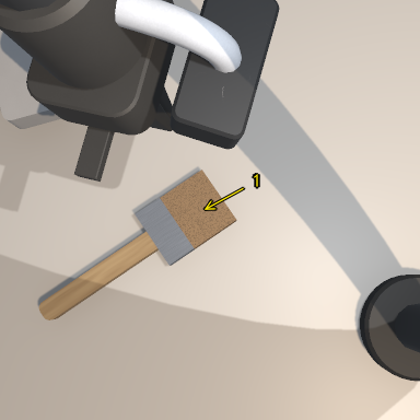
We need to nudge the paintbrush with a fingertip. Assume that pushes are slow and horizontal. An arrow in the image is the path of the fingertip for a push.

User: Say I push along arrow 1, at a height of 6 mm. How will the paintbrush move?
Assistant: It slides along with almost no turn.
